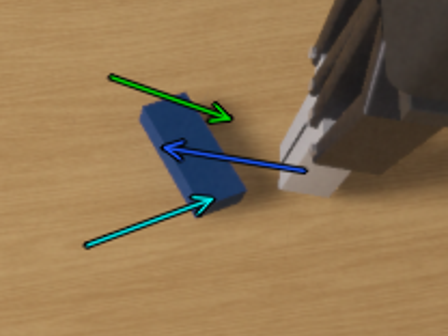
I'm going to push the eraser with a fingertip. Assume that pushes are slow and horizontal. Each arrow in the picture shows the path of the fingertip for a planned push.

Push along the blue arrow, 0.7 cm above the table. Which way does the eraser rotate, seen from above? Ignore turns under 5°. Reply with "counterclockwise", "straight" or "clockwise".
clockwise
